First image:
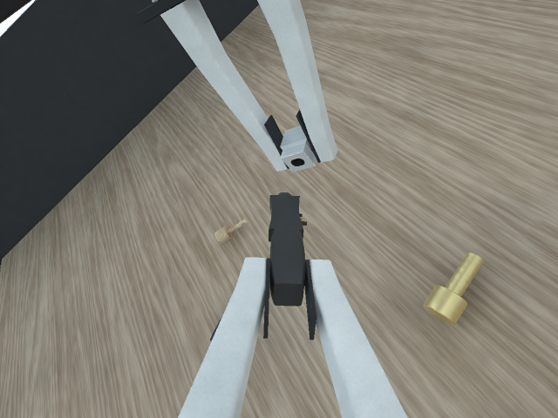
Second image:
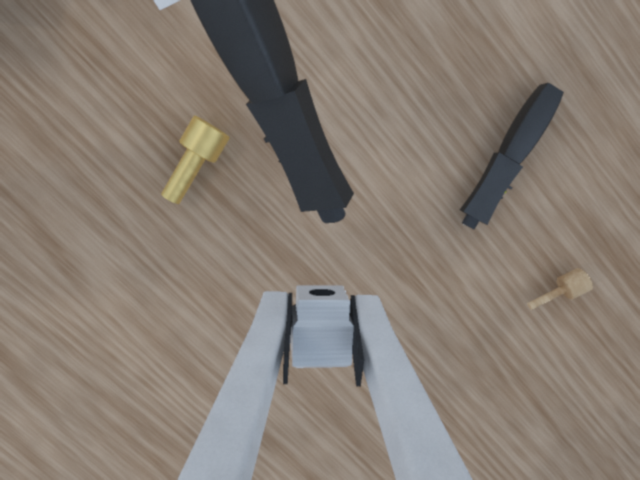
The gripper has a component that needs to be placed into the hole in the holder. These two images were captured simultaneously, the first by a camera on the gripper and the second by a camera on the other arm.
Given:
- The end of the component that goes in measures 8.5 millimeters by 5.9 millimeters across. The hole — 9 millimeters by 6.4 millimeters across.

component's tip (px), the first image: (284, 196)
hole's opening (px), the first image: (297, 162)
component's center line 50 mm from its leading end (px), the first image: (286, 243)
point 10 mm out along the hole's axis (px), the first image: (294, 175)
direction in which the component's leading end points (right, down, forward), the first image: [0.00, -0.46, 0.89]
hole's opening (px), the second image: (322, 292)
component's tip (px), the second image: (333, 217)
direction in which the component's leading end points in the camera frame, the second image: [0.38, 0.75, 0.55]
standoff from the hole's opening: 25.7 mm
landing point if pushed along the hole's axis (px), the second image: (330, 293)
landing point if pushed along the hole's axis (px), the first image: (293, 162)
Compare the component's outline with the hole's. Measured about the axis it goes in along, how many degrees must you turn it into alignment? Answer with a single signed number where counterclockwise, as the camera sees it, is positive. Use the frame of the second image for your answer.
+34 degrees
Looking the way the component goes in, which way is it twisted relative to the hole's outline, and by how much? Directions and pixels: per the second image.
Clockwise, 34°
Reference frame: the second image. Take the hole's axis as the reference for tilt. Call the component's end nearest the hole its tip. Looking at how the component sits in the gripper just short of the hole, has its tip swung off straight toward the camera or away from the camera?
Its tip has swung 22° away from the camera.
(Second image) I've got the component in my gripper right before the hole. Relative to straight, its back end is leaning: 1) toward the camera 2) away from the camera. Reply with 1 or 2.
1
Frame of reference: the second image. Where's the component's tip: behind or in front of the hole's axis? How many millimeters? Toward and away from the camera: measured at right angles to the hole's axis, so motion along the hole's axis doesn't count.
in front, 0.2 mm
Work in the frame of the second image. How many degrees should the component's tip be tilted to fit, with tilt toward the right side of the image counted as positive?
-24°
